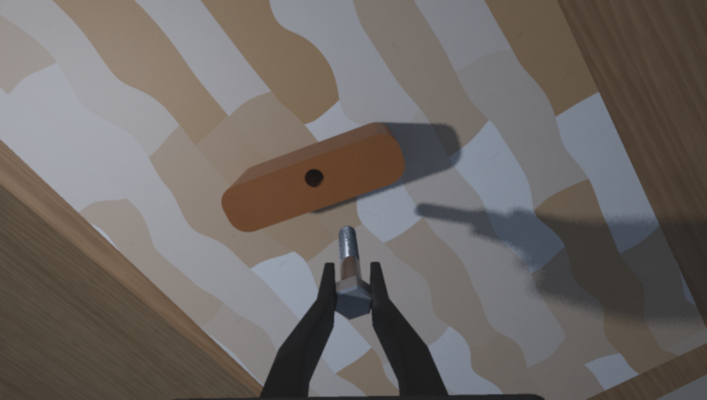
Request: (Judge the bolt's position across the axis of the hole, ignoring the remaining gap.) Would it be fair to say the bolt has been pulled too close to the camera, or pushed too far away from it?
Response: pushed

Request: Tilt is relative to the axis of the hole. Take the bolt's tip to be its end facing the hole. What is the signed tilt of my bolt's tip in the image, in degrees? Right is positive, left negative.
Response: -3°

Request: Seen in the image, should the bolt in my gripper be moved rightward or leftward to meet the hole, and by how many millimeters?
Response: Leftward, 22 mm

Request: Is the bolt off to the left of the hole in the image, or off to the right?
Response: It's off to the right.

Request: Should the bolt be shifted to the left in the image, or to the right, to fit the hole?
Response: It should be shifted to the left.

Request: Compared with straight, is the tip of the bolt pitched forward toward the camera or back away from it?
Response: The tip is pitched forward toward the camera.

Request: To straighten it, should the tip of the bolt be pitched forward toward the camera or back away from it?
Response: The tip should be pitched back away from the camera.

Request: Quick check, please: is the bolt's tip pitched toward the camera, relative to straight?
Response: Yes
